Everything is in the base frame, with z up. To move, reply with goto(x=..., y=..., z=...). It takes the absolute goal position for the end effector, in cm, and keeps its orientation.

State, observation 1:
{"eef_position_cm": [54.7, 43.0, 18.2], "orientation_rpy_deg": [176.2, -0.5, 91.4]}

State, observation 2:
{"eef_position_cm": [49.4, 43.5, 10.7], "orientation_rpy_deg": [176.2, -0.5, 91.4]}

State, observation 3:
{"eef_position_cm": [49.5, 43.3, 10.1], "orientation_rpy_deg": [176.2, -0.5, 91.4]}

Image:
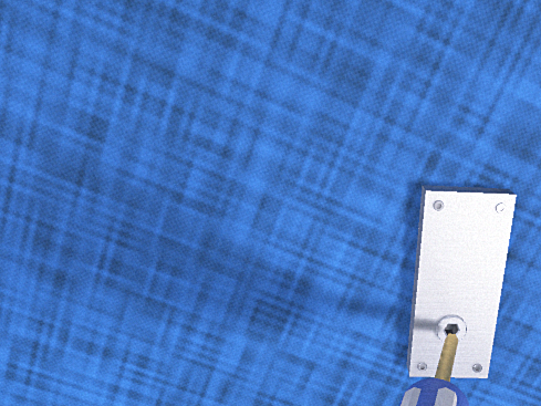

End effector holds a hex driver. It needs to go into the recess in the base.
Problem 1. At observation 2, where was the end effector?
[49.4, 43.5, 10.7]

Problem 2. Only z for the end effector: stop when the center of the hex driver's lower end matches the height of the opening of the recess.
goto(x=49.5, y=43.3, z=9.1)

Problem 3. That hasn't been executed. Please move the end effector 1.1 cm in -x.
goto(x=48.4, y=43.3, z=10.1)
